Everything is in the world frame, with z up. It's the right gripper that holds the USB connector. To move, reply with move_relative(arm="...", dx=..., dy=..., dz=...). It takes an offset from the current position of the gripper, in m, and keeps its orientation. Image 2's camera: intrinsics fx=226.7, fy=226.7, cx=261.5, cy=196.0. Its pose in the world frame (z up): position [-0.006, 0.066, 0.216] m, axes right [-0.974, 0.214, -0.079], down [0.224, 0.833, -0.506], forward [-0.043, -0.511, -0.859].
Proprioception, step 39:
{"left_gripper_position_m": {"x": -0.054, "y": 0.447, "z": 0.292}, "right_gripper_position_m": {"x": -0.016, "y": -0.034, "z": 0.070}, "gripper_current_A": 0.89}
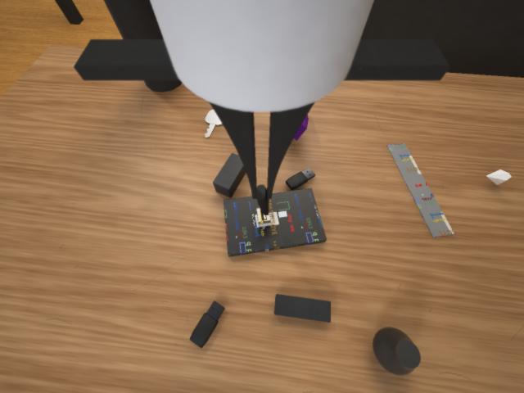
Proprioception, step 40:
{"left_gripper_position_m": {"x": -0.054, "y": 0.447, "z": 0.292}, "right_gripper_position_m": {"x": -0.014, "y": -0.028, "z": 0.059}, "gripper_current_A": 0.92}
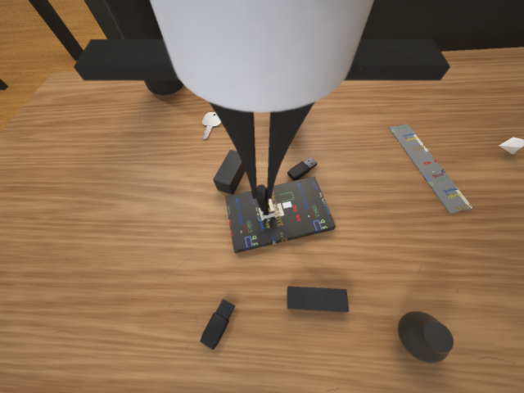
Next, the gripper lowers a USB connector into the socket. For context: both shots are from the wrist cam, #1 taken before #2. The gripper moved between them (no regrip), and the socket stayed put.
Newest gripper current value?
0.92 A
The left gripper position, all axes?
{"x": -0.054, "y": 0.447, "z": 0.292}
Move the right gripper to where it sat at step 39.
move_relative(arm="right", dx=-0.002, dy=-0.006, dz=0.011)
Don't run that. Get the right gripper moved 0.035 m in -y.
move_relative(arm="right", dx=0.000, dy=-0.035, dz=0.000)
